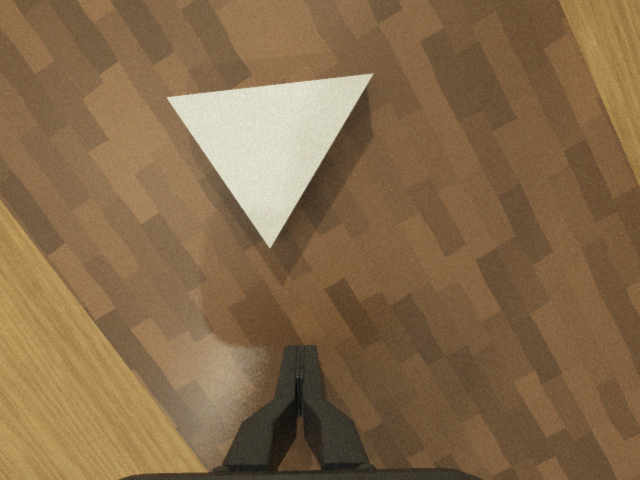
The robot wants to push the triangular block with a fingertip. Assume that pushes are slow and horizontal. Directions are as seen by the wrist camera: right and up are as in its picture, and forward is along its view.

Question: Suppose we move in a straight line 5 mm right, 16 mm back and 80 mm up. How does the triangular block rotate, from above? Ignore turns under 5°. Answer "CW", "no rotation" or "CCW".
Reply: CCW
